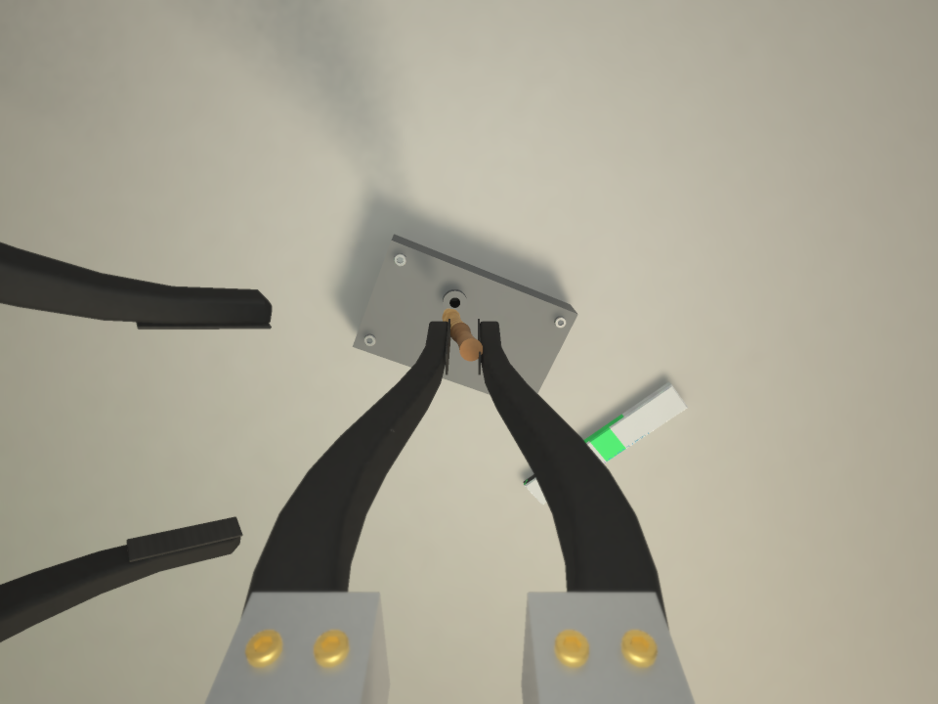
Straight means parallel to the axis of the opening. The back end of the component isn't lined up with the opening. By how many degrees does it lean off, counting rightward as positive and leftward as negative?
+6°

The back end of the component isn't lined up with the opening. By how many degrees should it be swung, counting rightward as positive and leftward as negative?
-6°

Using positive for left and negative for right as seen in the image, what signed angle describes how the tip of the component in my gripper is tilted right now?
6°

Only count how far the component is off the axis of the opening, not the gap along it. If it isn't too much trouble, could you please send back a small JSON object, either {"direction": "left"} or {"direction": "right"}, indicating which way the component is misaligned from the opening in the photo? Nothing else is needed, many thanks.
{"direction": "left"}

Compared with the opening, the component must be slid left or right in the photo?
Right

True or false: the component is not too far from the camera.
False

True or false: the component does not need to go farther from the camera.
True

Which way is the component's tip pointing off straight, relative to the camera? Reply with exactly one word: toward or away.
away

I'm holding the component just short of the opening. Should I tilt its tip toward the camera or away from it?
Toward the camera.
